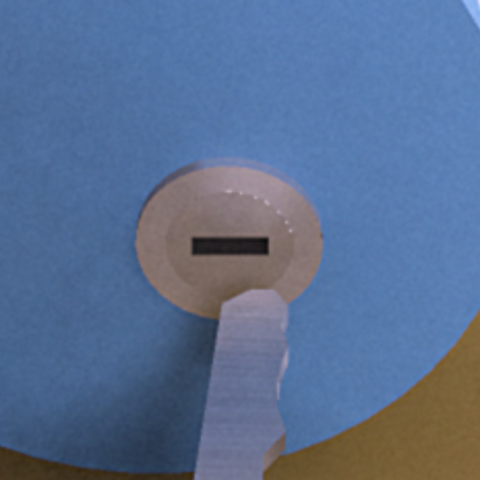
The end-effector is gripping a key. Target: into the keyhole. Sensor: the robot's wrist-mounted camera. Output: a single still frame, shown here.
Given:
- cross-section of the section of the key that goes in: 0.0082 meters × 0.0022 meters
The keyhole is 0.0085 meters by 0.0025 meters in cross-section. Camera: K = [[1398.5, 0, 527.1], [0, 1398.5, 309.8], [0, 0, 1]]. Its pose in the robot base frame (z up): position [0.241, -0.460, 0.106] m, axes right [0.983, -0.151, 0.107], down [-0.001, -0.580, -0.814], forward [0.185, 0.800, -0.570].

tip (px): (263, 298)
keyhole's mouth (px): (230, 246)
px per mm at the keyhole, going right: 9.0
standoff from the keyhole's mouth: 8.6 mm
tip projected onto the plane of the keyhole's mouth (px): (263, 255)
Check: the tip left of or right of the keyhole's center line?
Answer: right
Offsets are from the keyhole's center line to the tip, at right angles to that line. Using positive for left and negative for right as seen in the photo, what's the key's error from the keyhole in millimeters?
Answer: -3.7 mm
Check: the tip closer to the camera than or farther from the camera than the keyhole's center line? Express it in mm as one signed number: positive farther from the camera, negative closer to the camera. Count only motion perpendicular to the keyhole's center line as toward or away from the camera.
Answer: 1.1
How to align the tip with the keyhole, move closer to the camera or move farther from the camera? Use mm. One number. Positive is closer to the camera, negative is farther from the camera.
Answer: 1.1
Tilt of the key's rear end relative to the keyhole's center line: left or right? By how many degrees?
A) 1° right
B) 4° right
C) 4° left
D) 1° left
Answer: C
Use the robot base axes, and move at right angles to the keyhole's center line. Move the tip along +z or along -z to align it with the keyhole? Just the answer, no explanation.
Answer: +z
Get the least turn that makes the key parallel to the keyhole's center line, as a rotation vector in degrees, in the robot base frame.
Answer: [0, 0, 4]
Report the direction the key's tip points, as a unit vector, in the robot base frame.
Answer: [0.07, 1.00, 0.00]
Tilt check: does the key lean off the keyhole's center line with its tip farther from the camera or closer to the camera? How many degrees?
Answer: 0°
